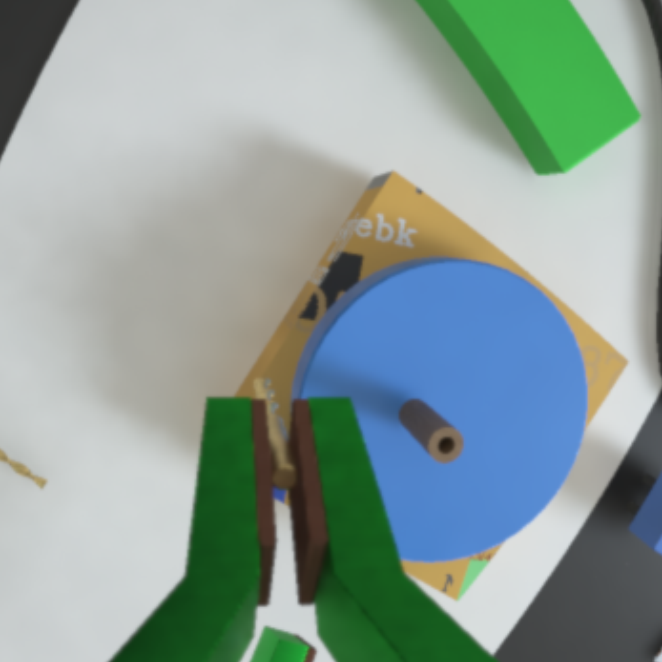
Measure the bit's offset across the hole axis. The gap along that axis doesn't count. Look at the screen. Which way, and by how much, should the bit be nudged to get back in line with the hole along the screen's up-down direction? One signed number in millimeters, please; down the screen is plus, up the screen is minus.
+14 mm
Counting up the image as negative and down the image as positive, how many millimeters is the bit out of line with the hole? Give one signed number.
-14 mm
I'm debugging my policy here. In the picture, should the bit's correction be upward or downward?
Downward
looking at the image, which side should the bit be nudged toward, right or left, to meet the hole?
right
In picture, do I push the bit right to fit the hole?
Yes
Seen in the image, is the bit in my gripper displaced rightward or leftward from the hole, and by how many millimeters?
Leftward, 41 mm
